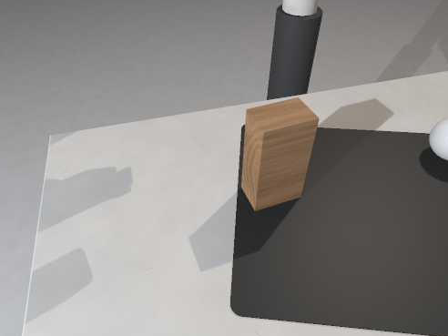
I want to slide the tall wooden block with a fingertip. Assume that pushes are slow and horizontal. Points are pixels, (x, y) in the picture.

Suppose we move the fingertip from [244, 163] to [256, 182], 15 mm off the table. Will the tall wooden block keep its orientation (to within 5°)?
No.
